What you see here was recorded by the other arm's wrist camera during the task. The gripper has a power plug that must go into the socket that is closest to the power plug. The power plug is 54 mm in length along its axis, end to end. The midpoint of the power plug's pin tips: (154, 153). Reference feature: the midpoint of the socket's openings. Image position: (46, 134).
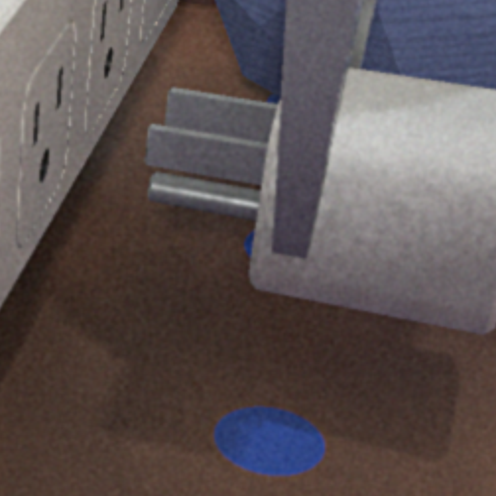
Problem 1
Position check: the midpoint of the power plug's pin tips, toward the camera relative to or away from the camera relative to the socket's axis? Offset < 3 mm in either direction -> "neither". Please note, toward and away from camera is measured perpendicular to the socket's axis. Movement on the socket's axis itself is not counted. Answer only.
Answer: neither
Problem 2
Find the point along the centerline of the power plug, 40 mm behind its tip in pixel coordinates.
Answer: (419, 200)
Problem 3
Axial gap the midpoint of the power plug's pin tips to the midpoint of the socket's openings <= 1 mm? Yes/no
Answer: No
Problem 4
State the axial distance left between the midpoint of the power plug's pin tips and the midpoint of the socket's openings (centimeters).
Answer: 1.76 cm
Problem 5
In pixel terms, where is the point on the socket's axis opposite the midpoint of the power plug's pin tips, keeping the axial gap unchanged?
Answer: (154, 152)
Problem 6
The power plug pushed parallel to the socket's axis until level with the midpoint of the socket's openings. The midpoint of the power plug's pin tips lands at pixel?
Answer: (46, 134)
